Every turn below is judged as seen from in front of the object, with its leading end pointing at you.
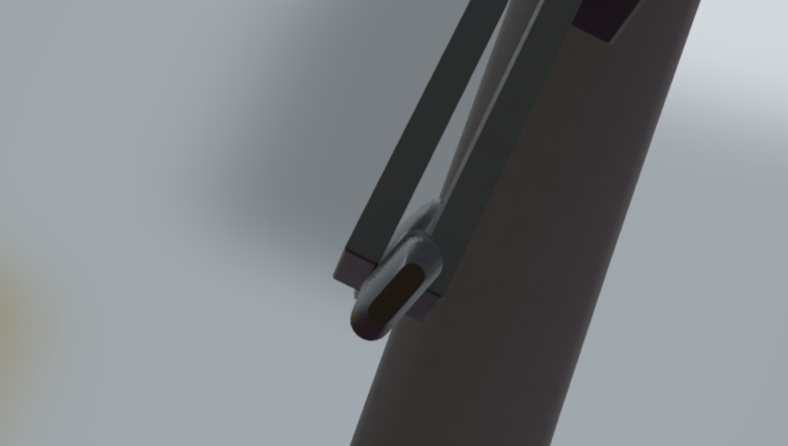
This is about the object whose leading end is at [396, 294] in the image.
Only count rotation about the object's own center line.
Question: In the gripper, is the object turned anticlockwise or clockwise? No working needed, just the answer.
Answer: Clockwise
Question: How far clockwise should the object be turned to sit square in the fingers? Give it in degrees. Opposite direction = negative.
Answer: -15
